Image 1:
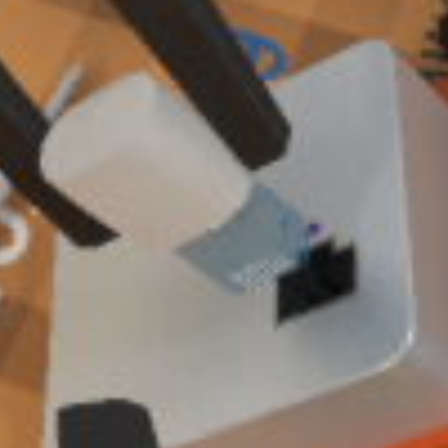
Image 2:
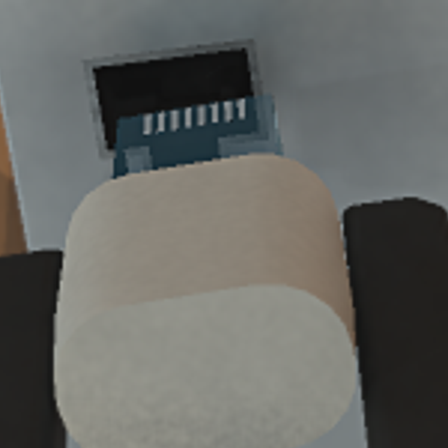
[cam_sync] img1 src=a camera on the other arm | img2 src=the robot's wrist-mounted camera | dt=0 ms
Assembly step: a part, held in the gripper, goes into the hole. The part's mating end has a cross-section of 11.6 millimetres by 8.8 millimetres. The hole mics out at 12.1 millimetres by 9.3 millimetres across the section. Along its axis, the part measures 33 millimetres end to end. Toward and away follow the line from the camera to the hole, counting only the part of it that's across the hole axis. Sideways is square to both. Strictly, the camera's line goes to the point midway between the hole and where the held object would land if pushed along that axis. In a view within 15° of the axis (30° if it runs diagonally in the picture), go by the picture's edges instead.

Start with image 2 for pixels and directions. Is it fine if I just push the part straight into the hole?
Not yet. Tilt the part's rear end 2° to the left, pivoting on its leading end. Shift the part 2 mm to the left and 1 mm nearer to the camera. Then slide it straight in.
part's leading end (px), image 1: (272, 258)
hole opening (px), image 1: (316, 283)
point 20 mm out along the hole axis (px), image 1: (222, 210)
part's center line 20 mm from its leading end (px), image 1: (170, 182)
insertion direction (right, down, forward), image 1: [0.70, 0.51, 0.50]
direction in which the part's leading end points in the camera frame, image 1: [0.72, 0.51, 0.47]
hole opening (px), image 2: (176, 99)
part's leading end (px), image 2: (202, 145)
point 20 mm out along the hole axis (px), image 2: (163, 211)
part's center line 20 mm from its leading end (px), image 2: (203, 272)
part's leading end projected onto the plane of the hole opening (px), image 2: (205, 111)
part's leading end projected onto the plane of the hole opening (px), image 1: (302, 281)
